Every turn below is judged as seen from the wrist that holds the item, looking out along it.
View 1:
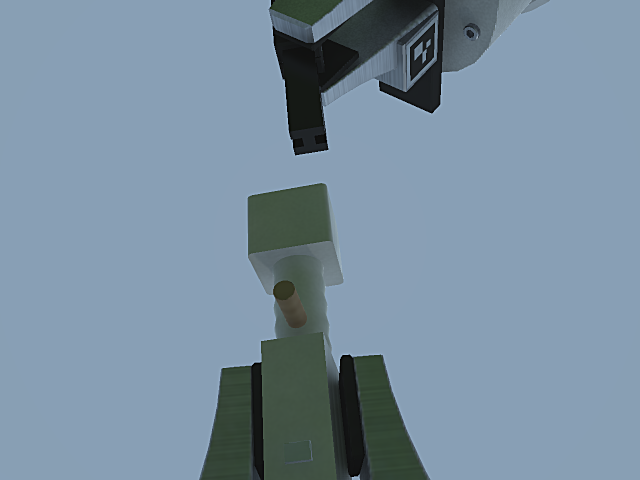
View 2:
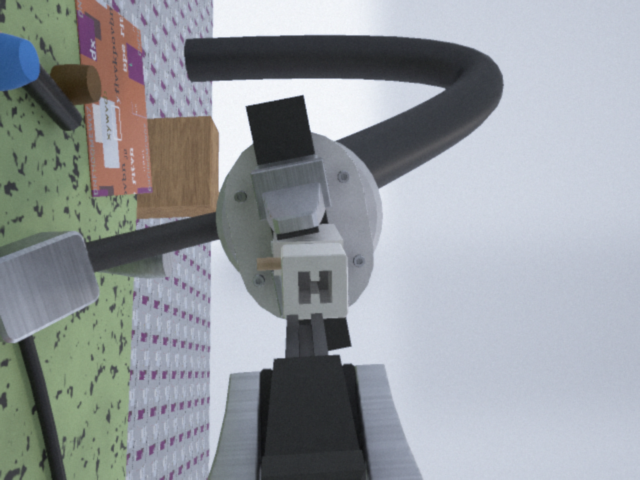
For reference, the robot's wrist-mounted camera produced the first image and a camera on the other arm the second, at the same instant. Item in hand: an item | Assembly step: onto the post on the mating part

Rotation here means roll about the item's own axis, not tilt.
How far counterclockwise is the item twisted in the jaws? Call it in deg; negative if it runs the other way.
10

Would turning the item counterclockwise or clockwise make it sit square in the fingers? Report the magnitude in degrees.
Clockwise, 10 deg
